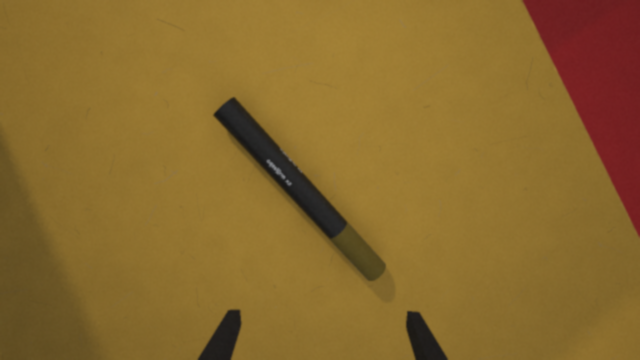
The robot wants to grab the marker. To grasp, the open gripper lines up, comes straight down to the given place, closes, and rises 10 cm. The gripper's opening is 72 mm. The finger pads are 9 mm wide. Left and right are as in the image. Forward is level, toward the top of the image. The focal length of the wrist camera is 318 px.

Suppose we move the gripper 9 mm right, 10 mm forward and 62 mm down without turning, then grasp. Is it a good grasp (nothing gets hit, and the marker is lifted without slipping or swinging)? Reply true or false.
false

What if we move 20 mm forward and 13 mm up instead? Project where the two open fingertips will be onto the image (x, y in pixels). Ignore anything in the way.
[228, 296] and [419, 298]

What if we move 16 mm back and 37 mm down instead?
[259, 292] and [388, 294]

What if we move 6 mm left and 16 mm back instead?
[229, 345] and [389, 347]

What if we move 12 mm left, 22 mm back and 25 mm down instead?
[232, 317] and [368, 318]
